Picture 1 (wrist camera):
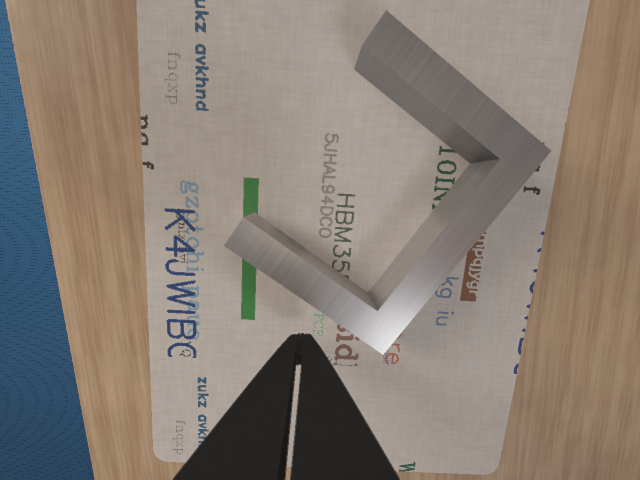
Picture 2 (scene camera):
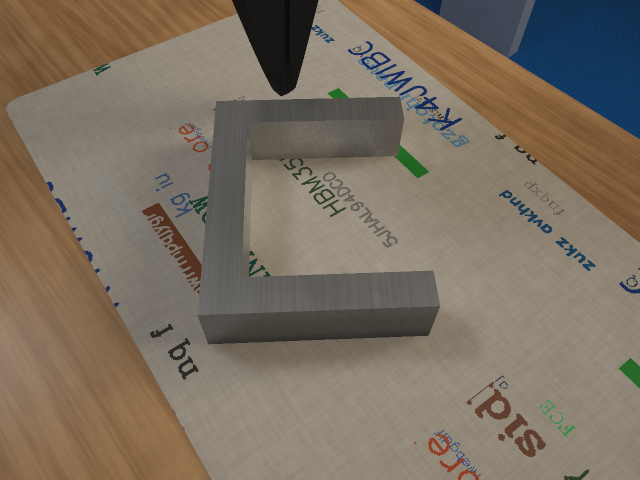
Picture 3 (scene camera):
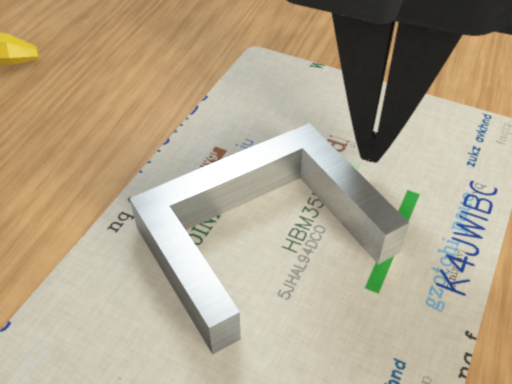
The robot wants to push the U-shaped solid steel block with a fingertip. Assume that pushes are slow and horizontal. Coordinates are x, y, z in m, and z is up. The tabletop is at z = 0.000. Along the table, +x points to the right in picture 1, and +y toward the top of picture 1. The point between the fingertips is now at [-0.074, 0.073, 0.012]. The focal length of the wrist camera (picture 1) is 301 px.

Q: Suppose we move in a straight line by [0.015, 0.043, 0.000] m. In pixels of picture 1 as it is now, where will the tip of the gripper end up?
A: [331, 257]

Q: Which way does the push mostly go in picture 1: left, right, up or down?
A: up

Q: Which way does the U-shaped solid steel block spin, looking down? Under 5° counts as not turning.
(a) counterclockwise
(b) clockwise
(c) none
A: b
